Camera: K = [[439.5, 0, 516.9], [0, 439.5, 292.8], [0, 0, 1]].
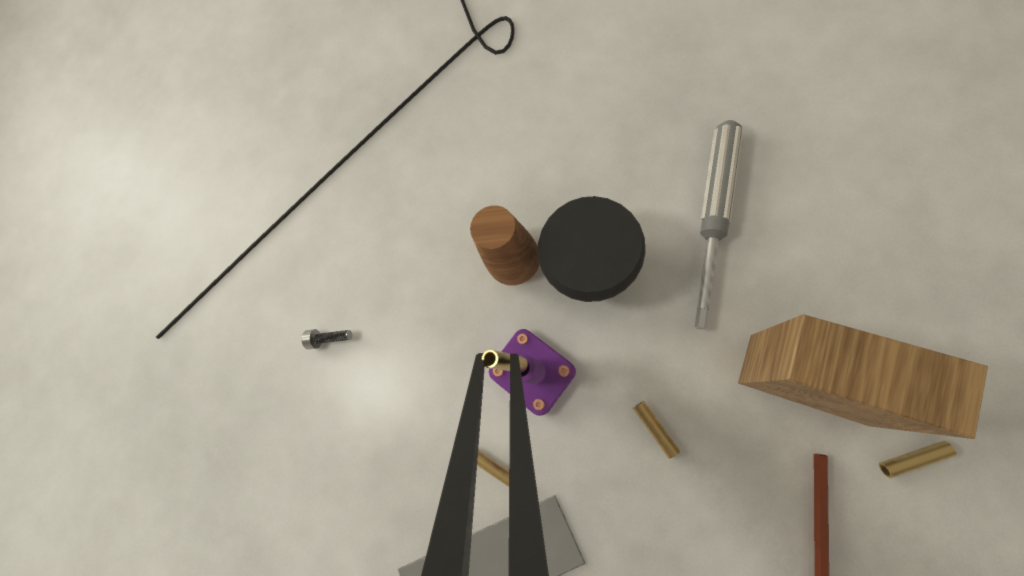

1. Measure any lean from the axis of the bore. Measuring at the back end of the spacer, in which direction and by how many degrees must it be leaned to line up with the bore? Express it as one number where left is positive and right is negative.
-13.4°
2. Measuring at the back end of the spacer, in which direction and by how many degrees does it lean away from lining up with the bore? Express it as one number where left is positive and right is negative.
+13.4°
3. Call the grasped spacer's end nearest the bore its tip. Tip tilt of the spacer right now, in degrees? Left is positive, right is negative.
-13.4°
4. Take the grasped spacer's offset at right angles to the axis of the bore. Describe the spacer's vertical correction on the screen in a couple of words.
Move it down
